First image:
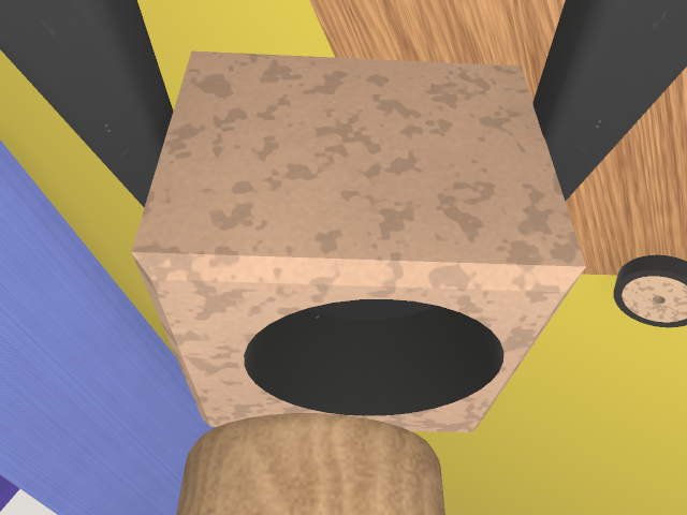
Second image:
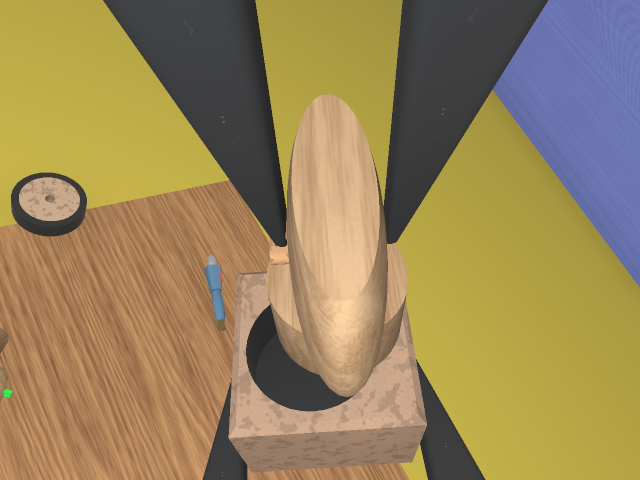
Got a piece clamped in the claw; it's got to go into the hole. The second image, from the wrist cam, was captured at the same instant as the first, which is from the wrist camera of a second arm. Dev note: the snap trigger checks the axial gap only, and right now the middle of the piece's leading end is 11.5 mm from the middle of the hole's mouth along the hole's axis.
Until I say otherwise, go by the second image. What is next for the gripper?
Shift the piece 7.3 mm left. Then slide it straight in.
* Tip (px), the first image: (314, 457)
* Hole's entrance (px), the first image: (372, 368)
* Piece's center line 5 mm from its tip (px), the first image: (312, 501)
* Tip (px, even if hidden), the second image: (338, 320)
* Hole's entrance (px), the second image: (311, 345)
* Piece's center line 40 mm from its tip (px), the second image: (335, 215)
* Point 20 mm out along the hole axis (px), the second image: (305, 308)
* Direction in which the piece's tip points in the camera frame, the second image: [0.04, 0.59, 0.80]
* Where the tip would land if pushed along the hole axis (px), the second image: (338, 341)
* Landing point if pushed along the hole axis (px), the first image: (317, 369)
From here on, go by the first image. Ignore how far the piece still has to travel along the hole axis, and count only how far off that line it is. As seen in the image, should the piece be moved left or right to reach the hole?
Right
